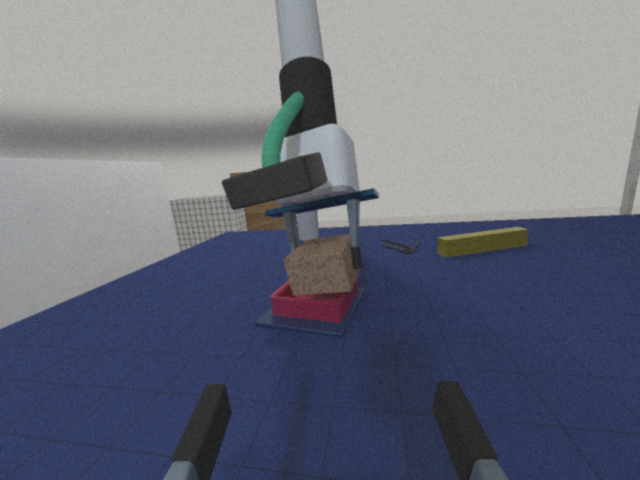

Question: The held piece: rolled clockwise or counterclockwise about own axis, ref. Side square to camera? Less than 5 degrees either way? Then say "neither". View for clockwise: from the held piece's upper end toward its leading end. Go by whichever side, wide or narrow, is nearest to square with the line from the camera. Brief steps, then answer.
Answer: Across its leading end, its midline runs from [304, 281] to [357, 277]
Square to the camera, that would run from [302, 286] to [357, 272]
So it's rolled about 23° clockwise
So: Clockwise

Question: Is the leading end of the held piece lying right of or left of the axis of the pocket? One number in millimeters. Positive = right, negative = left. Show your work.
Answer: Leading end at [330, 279], pocket at [316, 285]
Gap along the axis ≈ 6.3 mm
Pushed straight in, it lands at [330, 285]
Its miss has a component of 13.9 px right
Scale that way ≈ 0.96 px/mm
Offset = 13.9 / 0.96 = 14.5 mm
So: 14.5

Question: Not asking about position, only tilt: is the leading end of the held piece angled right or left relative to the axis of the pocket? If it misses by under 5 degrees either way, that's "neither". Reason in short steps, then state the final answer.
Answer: Leading end at [330, 279]
30 mm back along its center line: [323, 252]
If it were straight, that would be at [327, 251]
The difference has a component of 4.8 px left
At about 1.0 px/mm, that's 4.8 / 1.0 = 4.8 mm
Its upper end leans asin(4.8 / 30) = 9° that way, so its leading end points right
So: Right

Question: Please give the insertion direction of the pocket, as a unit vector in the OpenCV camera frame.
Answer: [0.08, 0.97, 0.24]

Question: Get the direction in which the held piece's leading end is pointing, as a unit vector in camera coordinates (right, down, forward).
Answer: [0.24, 0.94, 0.26]

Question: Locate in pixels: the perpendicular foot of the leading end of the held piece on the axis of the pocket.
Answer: [315, 279]
